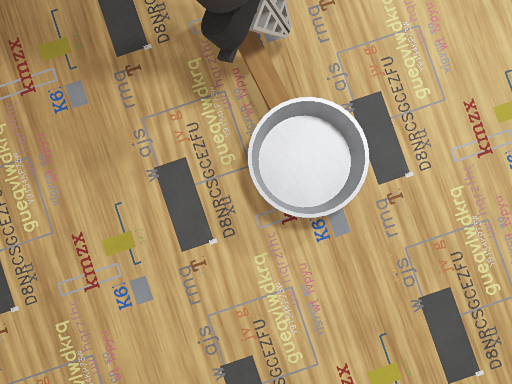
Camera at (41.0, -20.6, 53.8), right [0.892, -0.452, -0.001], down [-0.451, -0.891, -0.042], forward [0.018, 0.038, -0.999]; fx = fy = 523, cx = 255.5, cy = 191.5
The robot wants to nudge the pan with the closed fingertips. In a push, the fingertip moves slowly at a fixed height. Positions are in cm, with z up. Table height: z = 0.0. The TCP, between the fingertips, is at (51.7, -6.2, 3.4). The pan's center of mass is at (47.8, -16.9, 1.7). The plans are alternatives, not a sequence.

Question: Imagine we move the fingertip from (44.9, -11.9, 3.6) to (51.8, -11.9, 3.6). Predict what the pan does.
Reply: It slides, and turns clockwise by about 40° (seen from above).

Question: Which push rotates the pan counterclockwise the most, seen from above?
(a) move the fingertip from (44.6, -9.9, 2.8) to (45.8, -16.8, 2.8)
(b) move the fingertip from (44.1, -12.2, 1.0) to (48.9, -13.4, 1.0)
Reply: (a)

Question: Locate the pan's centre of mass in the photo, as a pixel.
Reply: (300, 149)

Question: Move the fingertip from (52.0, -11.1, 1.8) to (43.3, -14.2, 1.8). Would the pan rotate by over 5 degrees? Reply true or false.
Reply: true

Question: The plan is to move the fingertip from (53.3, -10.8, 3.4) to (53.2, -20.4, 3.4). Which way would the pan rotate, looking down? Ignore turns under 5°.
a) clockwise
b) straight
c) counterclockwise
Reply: a

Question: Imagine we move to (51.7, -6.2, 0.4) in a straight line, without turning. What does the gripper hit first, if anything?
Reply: The pan

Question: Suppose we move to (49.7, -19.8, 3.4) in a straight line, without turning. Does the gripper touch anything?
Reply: Yes.

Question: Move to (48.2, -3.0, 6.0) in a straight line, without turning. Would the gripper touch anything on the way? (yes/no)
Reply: no
